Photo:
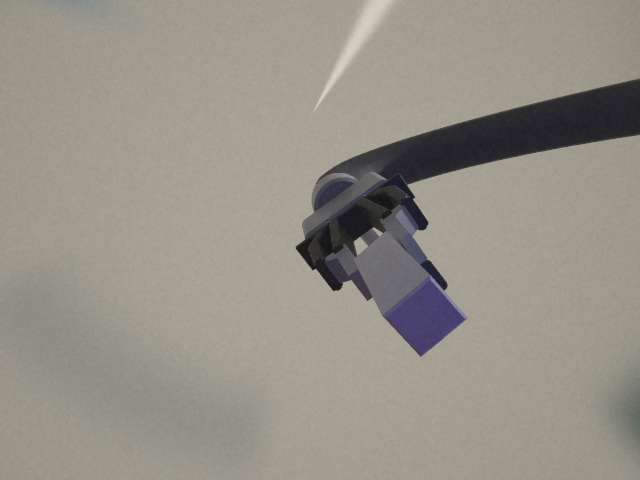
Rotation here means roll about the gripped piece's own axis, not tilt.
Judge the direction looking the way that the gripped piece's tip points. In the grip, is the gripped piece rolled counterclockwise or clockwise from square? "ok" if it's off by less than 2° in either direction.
clockwise
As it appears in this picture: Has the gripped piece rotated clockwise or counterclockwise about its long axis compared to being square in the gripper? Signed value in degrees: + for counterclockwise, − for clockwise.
6
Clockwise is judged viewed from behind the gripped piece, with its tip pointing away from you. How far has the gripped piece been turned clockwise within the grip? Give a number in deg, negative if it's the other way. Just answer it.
6
